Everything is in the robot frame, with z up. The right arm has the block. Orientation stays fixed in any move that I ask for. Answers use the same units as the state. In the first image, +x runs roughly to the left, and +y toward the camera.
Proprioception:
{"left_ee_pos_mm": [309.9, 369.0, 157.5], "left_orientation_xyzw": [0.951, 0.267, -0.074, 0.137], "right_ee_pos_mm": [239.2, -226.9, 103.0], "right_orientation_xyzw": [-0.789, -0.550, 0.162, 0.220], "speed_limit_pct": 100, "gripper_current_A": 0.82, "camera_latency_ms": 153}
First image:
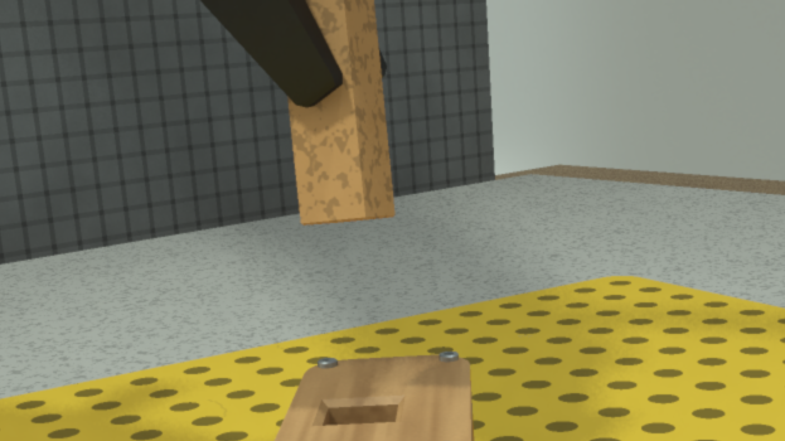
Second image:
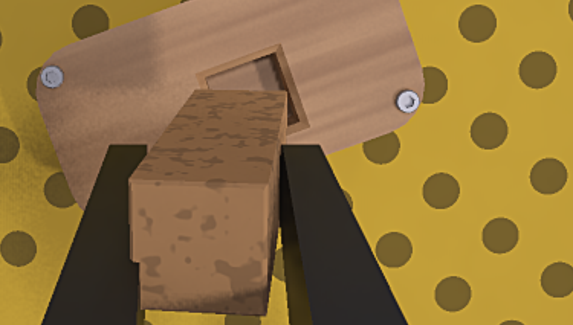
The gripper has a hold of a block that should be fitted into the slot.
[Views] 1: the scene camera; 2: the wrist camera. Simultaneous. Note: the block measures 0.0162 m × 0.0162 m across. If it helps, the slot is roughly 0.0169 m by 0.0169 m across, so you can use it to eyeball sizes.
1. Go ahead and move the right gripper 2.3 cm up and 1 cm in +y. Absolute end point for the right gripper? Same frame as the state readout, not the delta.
[239.2, -216.9, 126.0]
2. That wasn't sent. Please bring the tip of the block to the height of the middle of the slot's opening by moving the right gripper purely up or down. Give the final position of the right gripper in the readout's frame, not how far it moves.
[239.2, -226.9, 59.2]
